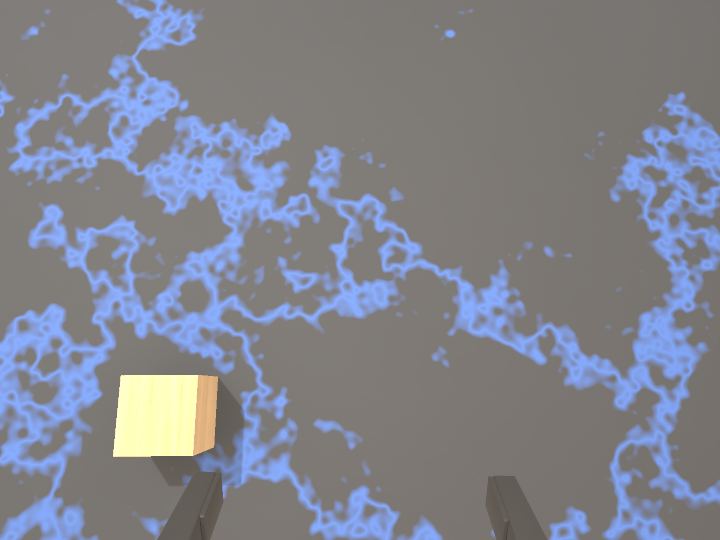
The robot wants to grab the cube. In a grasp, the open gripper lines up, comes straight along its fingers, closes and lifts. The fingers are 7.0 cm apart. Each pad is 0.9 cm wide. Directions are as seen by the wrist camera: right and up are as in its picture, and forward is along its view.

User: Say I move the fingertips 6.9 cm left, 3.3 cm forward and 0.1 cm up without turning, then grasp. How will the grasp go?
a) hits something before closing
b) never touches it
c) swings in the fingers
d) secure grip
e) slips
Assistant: b

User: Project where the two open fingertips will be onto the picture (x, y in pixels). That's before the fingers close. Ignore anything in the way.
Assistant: (39, 442) and (252, 445)

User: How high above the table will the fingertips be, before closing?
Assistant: 3.0 cm

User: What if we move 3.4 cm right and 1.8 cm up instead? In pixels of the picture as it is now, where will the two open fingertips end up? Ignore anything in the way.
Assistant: (350, 418) and (613, 422)

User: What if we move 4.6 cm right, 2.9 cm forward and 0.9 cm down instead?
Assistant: (390, 476) and (607, 479)

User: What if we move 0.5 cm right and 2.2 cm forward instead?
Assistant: (257, 457) and (485, 460)
